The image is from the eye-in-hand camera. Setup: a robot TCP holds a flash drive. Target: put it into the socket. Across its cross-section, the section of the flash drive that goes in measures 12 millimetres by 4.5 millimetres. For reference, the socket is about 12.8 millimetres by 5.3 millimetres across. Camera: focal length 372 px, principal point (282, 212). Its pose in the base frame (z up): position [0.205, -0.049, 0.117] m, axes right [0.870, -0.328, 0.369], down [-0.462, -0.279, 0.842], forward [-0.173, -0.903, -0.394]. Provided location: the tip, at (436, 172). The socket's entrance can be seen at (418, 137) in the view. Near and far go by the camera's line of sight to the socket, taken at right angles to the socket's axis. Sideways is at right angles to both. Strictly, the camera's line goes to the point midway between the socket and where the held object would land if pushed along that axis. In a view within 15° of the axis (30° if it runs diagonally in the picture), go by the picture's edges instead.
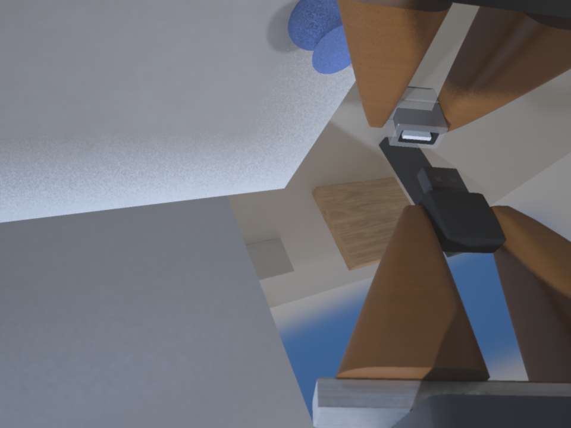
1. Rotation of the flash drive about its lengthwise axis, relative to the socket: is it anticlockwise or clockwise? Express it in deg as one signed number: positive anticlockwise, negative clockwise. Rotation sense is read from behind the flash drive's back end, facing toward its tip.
-4
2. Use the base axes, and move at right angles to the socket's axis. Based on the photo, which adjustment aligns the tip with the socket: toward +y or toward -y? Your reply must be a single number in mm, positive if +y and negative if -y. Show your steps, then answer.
Move to the right ≈ -2.5 mm, along [0.95, 0.13, 0.27]
Move further from the camera ≈ -4.9 mm, along [0.02, -0.93, 0.36]
y: -2.5 × 0.13 + -4.9 × -0.93 = 4.2 mm
So: 4.2
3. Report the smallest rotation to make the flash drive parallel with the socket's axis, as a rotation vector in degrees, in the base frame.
[0, -6, 2]
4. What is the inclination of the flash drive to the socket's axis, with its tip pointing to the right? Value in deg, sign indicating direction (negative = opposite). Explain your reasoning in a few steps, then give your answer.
Tip at (436, 172)
20 mm back along its center line: (459, 219)
If it were straight, that would be at (450, 221)
The difference has a component of 8.9 px to the right
At about 3.76 px/mm, that's 8.9 / 3.76 = 2.4 mm
Its back end leans asin(2.4 / 20) = 7° that way, so its tip points to the left
So: -7
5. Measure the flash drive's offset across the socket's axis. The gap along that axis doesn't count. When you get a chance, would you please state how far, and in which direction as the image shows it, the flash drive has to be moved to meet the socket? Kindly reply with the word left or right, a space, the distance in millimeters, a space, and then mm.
left 2.5 mm
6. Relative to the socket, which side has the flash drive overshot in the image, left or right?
Right
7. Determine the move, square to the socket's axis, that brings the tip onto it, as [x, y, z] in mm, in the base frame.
[-2.5, 4.2, -2.4]
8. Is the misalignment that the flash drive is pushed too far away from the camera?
Yes
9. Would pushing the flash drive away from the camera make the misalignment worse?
Yes
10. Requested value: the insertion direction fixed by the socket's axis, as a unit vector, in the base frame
[0.30, -0.34, -0.89]
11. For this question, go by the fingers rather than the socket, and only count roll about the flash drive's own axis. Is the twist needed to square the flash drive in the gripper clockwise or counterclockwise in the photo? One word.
counterclockwise
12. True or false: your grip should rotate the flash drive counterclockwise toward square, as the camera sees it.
True
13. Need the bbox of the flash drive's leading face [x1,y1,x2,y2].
[416, 165, 456, 178]
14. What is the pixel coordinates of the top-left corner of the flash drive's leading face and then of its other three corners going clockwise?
(422, 165), (456, 168), (449, 178), (416, 175)
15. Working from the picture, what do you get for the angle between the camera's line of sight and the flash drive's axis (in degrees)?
50 degrees
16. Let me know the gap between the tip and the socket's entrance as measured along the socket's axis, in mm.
12.8 mm
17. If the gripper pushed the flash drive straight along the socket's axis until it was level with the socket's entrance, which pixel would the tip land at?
(428, 144)
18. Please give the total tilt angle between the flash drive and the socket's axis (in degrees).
7 degrees
